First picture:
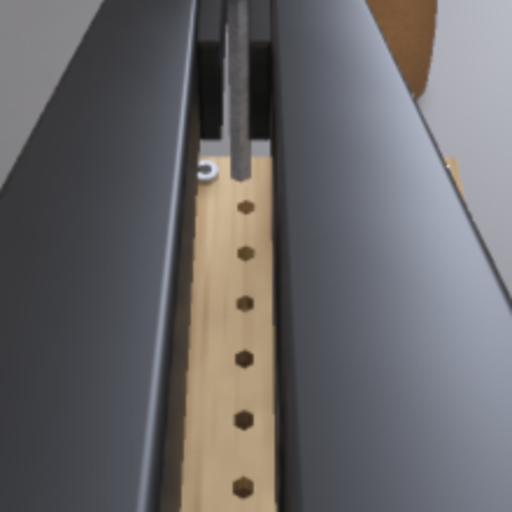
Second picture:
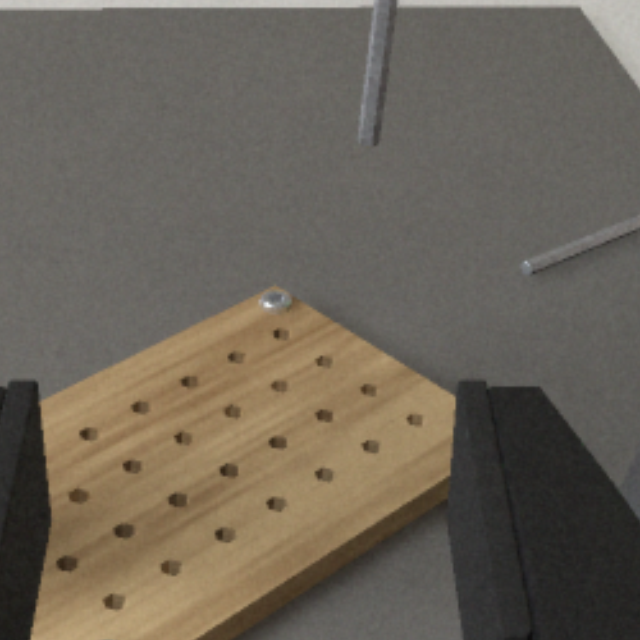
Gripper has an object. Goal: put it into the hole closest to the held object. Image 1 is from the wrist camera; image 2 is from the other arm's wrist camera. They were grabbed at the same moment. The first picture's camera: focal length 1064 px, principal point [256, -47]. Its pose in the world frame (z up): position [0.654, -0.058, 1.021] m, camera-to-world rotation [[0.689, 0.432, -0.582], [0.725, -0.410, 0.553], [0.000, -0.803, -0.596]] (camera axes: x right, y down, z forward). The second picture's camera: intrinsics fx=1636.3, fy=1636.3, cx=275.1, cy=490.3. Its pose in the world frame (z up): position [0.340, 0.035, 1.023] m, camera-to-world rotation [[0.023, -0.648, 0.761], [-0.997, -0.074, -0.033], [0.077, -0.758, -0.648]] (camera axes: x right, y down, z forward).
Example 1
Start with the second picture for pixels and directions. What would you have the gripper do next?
It's lined up and straight, so push it straight in.
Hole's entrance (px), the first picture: [244, 420]
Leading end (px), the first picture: [240, 174]
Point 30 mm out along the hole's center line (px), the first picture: [242, 326]
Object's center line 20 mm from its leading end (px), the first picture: [239, 78]
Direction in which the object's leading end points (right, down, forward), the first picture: [0.00, 0.80, 0.60]
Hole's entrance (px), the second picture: [325, 474]
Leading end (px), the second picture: [368, 142]
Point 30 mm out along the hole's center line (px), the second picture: [342, 342]
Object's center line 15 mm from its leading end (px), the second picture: [379, 54]
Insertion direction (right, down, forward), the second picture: [-0.08, 0.76, 0.65]
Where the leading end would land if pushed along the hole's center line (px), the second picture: [325, 474]
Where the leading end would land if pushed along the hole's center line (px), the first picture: [244, 420]
